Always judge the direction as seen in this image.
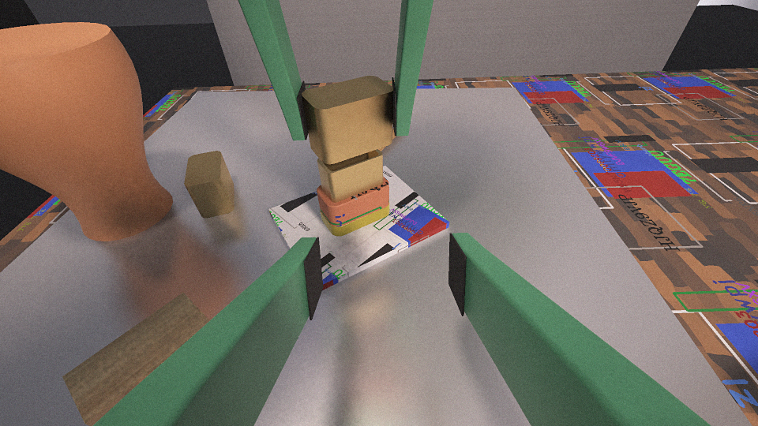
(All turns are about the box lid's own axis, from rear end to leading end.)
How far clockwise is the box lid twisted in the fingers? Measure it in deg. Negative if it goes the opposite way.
-29
